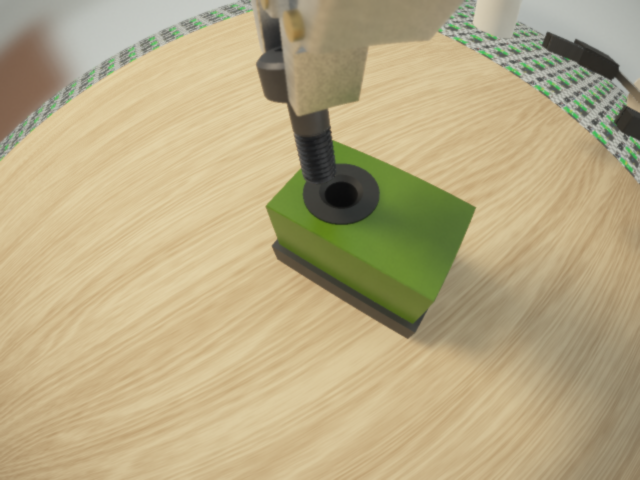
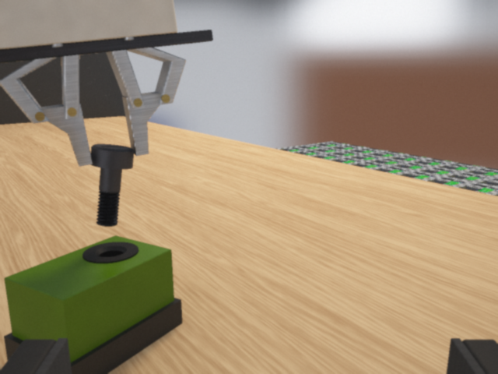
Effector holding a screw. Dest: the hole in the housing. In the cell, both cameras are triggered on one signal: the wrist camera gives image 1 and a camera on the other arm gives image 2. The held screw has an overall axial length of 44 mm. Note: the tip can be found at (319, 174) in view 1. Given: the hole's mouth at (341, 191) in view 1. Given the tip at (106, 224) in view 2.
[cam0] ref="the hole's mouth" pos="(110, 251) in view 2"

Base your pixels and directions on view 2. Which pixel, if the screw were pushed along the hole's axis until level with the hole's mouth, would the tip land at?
(108, 246)
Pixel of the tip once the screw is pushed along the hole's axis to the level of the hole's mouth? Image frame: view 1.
(322, 197)
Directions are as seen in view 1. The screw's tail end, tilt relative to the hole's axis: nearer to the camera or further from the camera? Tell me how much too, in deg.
Further, 8.2°
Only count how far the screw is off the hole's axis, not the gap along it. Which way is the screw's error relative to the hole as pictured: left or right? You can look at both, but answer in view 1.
Left
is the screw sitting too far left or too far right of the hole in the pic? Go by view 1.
too far left
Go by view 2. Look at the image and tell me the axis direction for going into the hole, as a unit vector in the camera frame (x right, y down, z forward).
[0.01, 0.97, 0.24]
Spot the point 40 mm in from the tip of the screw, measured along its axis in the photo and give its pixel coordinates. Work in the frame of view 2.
(112, 153)
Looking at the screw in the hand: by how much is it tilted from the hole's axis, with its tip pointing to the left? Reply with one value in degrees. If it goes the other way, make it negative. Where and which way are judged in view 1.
-3.8
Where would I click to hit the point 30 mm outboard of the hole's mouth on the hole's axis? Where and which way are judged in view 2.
(106, 199)
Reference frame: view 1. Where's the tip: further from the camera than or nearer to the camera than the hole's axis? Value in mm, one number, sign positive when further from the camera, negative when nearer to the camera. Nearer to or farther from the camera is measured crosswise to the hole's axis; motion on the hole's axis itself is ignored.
-3
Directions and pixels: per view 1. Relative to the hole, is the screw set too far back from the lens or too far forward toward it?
Too far forward toward the lens, 3 mm.
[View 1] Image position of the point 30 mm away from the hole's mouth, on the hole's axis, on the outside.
(340, 130)
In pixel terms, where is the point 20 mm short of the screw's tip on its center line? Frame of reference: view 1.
(311, 124)
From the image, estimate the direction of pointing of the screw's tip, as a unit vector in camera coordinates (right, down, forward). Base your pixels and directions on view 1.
[0.13, 0.60, 0.79]
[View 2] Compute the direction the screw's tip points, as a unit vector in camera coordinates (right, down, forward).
[-0.13, 0.98, 0.16]
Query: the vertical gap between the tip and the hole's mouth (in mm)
13 mm
